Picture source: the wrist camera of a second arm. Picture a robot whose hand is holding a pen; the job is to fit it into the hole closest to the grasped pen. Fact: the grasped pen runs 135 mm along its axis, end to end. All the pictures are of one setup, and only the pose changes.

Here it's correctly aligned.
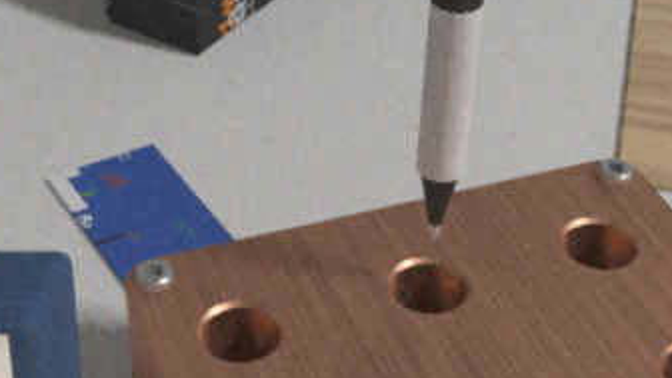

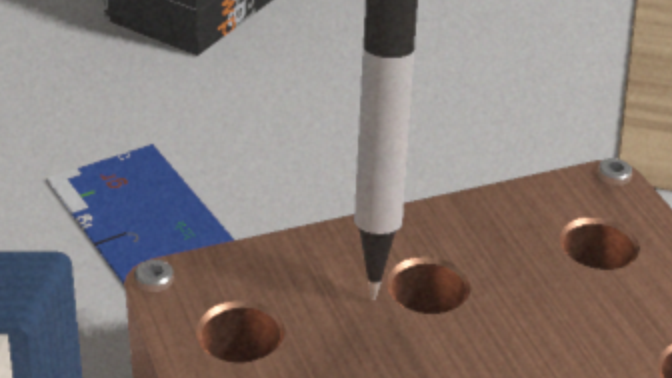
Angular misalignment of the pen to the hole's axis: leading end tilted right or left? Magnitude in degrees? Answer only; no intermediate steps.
0.4° right
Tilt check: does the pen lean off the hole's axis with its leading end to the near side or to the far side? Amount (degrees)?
8.1° to the near side
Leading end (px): (373, 298)
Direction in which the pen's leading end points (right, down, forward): [-0.06, 0.86, 0.51]

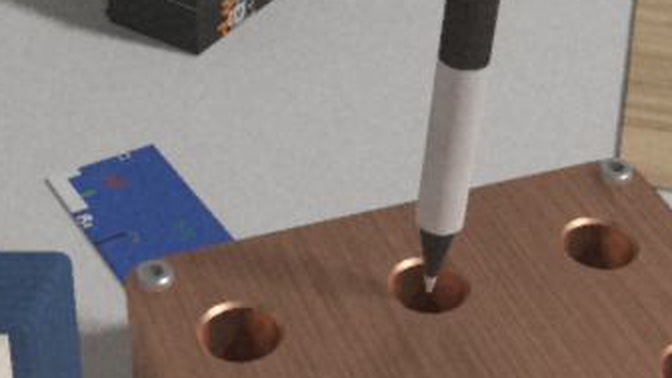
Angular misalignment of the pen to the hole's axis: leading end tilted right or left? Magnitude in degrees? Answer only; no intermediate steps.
2.3° left
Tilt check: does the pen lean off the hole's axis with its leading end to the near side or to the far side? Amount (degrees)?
1.4° to the near side
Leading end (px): (428, 290)
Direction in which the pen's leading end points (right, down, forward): [-0.10, 0.79, 0.60]
